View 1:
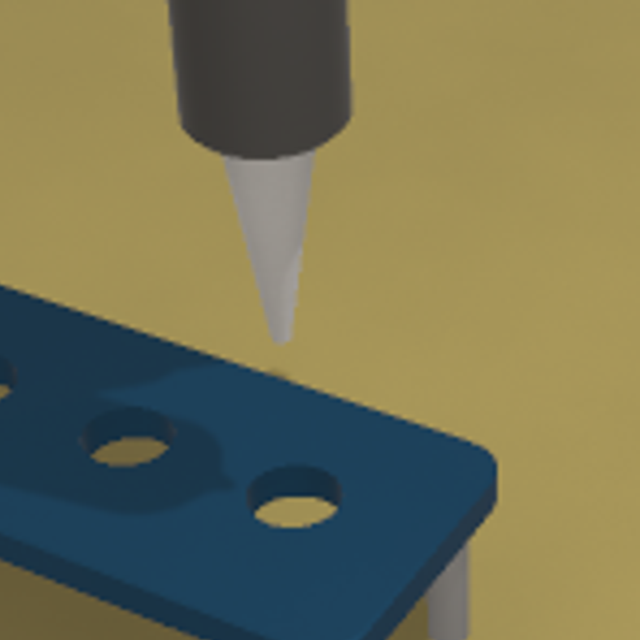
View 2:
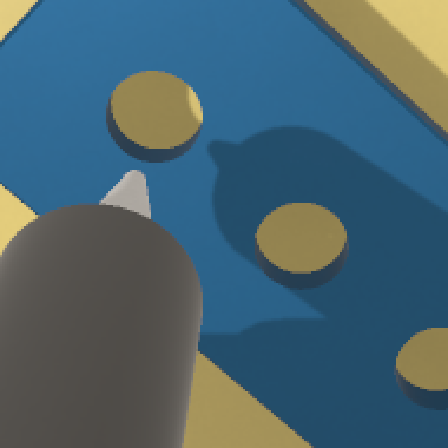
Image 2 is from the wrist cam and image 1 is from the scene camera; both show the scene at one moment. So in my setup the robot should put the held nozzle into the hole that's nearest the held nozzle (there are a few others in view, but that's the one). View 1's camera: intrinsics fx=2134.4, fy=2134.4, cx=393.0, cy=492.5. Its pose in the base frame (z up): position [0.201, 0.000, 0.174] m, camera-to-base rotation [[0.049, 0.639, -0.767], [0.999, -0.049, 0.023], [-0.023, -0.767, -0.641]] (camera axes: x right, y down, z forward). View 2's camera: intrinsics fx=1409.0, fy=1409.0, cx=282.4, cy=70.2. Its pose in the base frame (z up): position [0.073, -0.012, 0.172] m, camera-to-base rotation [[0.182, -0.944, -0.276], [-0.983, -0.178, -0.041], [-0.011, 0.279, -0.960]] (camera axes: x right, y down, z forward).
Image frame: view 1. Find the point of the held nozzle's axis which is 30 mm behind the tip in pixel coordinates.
(263, 74)
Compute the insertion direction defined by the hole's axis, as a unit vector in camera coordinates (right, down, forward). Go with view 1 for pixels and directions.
[0.02, 0.77, 0.64]
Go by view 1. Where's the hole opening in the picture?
(294, 495)
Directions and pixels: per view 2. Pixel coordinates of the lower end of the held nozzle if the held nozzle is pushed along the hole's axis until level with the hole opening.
(157, 109)
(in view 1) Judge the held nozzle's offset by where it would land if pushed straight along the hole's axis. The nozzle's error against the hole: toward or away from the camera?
Toward
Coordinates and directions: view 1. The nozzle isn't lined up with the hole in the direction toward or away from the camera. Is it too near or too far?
Too near
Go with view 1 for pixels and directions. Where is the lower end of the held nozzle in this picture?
(281, 338)
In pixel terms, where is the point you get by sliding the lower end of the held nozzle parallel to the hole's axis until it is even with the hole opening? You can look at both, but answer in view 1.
(292, 501)
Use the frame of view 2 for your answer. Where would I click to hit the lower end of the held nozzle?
(135, 179)
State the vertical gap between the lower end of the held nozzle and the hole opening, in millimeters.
22 mm
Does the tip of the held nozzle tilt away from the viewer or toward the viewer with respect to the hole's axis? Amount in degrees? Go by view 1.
Toward, 1°
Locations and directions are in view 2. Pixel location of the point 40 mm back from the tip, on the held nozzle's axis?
(67, 394)
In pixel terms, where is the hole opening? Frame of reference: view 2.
(154, 117)
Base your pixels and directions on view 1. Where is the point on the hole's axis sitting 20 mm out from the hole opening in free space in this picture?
(283, 346)
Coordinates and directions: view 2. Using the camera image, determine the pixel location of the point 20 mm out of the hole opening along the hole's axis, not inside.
(133, 182)
